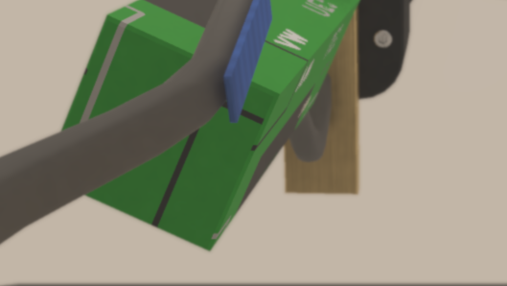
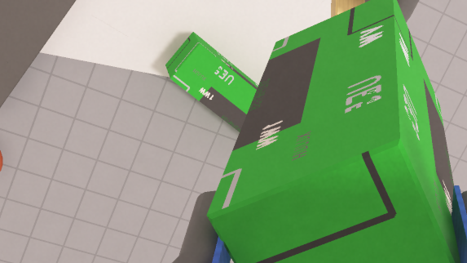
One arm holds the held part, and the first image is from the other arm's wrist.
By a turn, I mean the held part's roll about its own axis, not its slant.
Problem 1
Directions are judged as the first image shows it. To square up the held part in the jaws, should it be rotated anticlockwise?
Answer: yes
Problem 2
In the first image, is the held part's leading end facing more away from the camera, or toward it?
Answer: toward
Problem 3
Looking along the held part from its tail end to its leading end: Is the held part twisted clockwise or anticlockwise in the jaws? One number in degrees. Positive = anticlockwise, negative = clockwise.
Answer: 24
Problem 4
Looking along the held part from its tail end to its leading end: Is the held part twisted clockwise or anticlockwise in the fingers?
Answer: anticlockwise
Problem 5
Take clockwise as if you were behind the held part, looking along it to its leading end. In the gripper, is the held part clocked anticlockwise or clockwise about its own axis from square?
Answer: anticlockwise
